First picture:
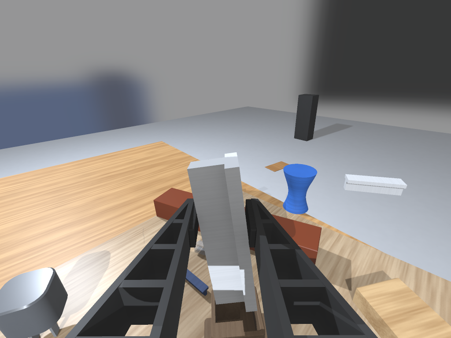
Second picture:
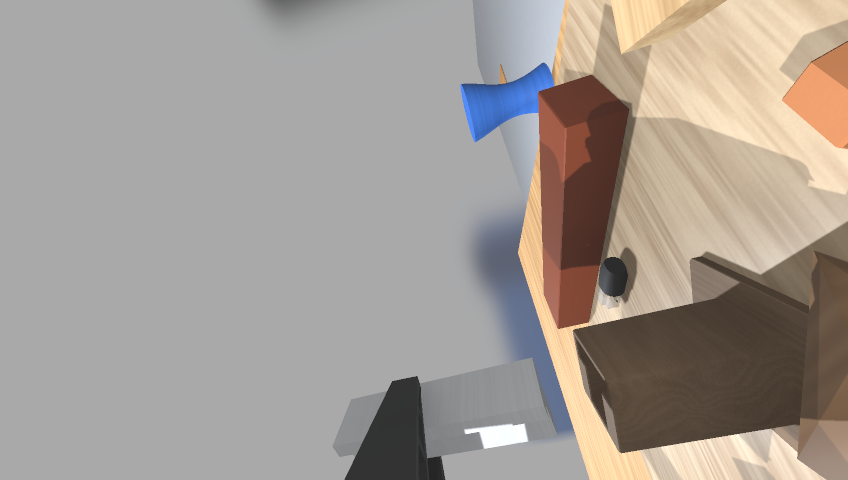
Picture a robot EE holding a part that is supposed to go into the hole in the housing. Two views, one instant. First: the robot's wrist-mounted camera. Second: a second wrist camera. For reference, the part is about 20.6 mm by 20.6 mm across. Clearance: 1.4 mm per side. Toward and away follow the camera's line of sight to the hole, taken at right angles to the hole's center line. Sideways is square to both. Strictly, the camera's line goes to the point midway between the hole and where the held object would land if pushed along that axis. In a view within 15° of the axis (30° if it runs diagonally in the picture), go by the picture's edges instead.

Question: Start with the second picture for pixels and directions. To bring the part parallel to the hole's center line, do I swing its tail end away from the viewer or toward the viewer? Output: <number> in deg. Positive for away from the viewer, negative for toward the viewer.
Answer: -8
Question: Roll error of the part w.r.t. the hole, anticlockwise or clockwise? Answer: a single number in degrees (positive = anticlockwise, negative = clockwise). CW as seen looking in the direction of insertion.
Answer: -3
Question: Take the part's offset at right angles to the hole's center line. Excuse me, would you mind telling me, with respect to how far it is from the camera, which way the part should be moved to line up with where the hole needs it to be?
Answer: Farther from the camera
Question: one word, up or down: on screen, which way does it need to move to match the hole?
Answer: up
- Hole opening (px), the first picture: x=235, y=309
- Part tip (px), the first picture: x=235, y=294
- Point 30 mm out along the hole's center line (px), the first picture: x=235, y=272
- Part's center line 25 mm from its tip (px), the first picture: x=229, y=257
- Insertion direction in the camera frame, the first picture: [0.03, 0.91, 0.42]
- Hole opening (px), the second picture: x=594, y=386
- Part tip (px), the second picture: x=546, y=402
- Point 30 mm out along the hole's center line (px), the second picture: x=505, y=403
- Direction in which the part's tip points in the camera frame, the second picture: [0.91, -0.32, -0.26]
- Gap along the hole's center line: 0.0167 m
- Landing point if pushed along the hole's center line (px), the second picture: x=597, y=392
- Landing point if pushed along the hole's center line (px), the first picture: x=235, y=313
